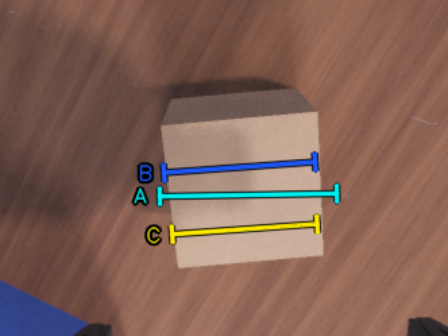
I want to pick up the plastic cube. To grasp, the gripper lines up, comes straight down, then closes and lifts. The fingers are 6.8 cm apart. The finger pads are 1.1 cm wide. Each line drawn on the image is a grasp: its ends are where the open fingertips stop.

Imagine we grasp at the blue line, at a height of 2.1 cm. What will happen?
It's held firmly, and lifts cleanly.
